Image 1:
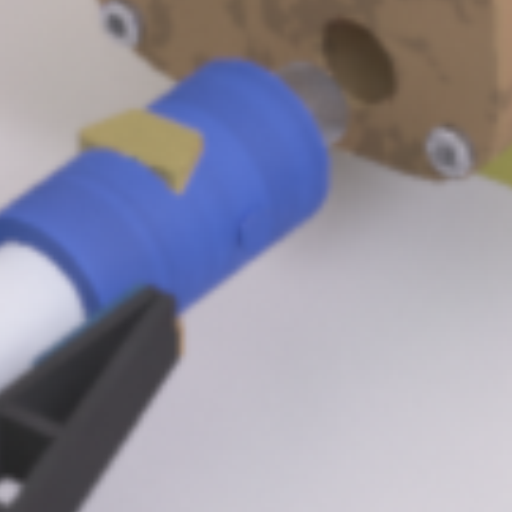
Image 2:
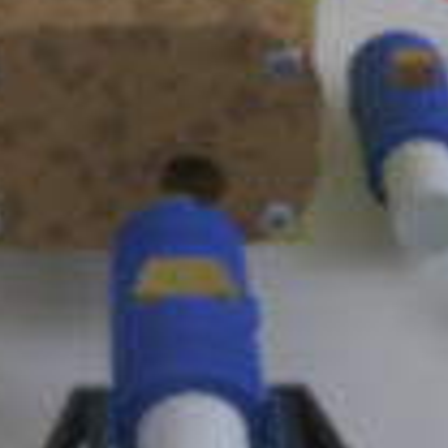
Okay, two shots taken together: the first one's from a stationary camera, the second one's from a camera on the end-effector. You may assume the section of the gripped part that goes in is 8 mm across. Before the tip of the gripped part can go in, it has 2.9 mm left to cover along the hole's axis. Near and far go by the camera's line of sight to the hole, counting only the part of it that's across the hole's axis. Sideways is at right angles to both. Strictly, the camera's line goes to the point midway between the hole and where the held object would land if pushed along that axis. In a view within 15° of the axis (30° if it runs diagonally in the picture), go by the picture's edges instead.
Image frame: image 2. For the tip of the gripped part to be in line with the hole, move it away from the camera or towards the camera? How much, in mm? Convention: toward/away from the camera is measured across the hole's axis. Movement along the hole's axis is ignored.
Towards, 2.9 mm

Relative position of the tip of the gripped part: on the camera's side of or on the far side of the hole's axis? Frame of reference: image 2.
Far side

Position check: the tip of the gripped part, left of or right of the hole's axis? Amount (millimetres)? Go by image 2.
Left, 2.7 mm

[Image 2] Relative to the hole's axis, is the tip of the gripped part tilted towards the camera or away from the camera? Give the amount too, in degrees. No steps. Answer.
0°
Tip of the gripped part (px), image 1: (315,100)
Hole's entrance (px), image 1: (355,64)
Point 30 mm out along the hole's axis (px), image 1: (136,223)
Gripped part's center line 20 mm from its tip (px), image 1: (170,205)
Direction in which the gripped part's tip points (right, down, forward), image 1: [0.63, -0.47, 0.62]
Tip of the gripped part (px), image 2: (173,218)
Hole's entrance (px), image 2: (192,184)
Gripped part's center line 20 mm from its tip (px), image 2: (182,322)
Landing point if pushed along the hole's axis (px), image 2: (172,205)
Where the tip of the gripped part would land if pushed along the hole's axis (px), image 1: (335,85)

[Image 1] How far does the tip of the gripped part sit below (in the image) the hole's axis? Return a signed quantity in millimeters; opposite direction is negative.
0.5

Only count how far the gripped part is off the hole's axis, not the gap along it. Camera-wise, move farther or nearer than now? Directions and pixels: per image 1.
Nearer
